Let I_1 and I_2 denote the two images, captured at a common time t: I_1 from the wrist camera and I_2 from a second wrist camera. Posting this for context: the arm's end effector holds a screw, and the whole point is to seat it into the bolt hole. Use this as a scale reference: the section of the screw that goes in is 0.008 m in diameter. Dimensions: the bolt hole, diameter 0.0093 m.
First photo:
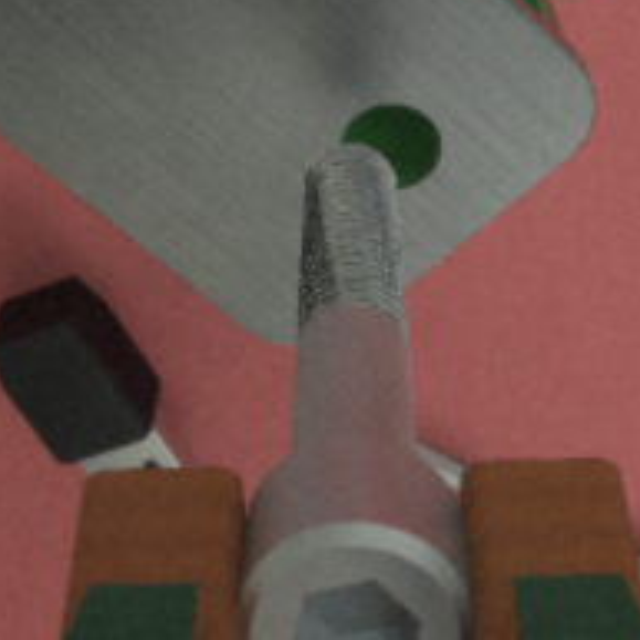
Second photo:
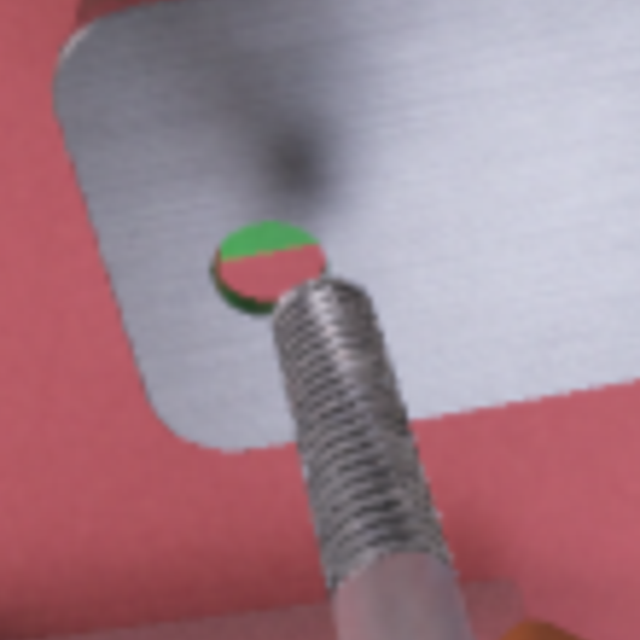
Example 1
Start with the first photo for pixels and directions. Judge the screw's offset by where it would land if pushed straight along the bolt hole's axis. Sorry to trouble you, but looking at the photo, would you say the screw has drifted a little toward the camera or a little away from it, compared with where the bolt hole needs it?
toward
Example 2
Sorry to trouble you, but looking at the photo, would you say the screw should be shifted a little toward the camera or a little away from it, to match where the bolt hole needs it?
away
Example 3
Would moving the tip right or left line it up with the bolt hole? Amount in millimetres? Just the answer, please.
right, 3.7 mm
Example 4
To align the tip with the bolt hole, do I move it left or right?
right
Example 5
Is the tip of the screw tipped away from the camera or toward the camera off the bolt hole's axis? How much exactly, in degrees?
away, 8.9 degrees
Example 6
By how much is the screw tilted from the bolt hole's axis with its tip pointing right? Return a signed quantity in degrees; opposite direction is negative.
0.3
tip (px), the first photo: [350, 184]
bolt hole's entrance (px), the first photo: [390, 147]
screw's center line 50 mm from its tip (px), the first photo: [354, 612]
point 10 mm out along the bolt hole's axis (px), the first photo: [396, 214]
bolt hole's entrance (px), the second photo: [269, 270]
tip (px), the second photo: [322, 314]
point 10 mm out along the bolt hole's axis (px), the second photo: [270, 350]
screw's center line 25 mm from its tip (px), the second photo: [392, 583]
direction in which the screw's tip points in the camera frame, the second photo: [-0.20, -0.54, 0.82]
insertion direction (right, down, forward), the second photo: [-0.07, -0.49, 0.87]
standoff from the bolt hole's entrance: 8.6 mm
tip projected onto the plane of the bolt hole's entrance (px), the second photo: [318, 247]
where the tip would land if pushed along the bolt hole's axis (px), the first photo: [348, 128]
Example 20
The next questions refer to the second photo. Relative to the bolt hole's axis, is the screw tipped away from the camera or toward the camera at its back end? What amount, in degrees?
away, 4.4 degrees
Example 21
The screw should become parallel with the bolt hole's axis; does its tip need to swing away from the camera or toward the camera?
away
